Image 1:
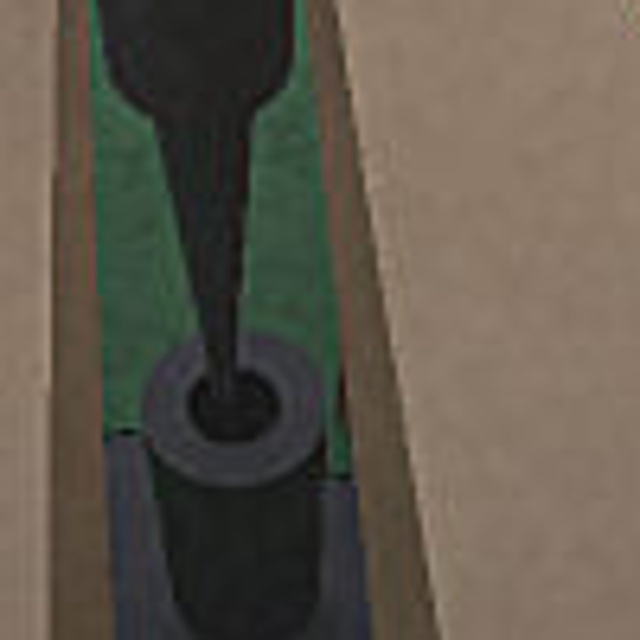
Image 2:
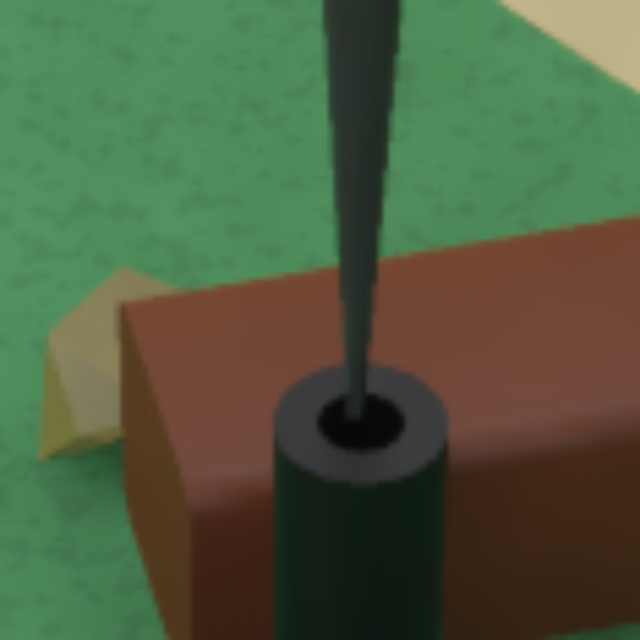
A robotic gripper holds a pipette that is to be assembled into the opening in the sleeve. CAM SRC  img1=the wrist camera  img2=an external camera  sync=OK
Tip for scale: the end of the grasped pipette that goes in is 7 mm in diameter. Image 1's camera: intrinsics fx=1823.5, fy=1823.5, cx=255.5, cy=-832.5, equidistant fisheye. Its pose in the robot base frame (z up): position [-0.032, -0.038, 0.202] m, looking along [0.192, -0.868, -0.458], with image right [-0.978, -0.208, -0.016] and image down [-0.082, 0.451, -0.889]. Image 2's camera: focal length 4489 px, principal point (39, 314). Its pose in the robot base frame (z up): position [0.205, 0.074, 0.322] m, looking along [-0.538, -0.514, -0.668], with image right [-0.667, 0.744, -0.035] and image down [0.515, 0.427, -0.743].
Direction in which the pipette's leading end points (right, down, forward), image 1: [0.02, 0.89, 0.46]
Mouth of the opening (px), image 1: (233, 405)
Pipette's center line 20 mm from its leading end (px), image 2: (358, 236)
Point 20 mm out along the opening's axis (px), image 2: (364, 246)
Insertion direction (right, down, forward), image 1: [0.02, 0.89, 0.46]
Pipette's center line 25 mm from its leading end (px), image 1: (213, 256)
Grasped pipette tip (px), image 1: (224, 396)
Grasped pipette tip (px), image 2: (355, 414)
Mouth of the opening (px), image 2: (361, 422)
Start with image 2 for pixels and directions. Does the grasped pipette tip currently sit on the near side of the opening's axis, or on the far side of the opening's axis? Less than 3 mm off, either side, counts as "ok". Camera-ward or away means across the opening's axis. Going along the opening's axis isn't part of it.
ok
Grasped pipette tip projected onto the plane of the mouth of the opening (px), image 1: (224, 403)
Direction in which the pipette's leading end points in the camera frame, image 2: [0.04, 0.74, 0.67]
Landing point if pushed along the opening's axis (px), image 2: (355, 427)
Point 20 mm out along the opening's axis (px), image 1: (226, 299)
